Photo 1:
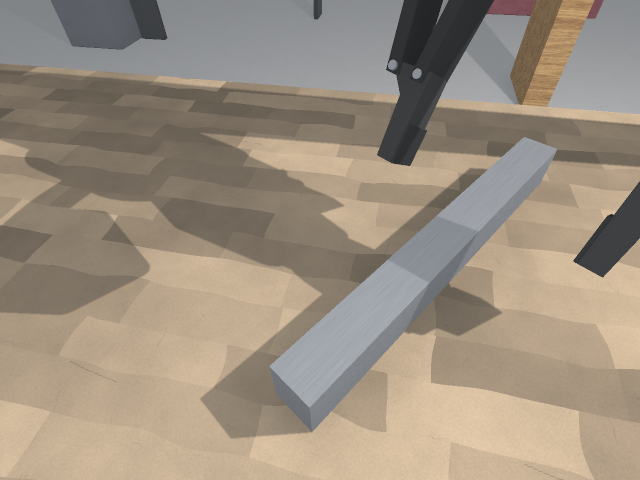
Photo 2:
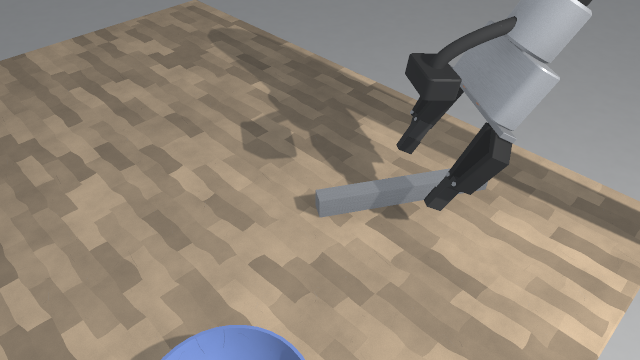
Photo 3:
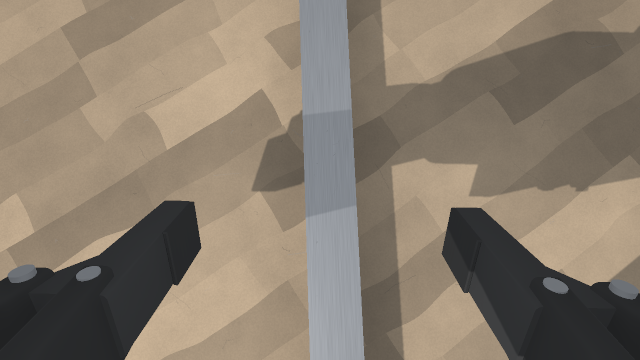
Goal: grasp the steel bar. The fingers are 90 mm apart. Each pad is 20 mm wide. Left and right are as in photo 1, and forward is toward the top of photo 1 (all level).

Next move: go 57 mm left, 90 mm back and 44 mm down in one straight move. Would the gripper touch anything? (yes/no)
yes
